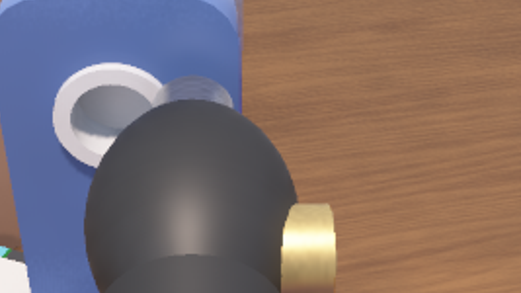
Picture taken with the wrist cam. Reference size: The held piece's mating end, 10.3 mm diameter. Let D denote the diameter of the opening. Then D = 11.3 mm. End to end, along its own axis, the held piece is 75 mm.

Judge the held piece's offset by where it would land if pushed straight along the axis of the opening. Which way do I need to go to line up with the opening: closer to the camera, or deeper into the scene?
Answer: Deeper into the scene.
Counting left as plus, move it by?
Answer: 9.9 mm
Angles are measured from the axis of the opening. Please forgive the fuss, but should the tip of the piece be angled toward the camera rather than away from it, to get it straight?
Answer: No
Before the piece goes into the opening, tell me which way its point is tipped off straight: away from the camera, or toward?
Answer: Toward
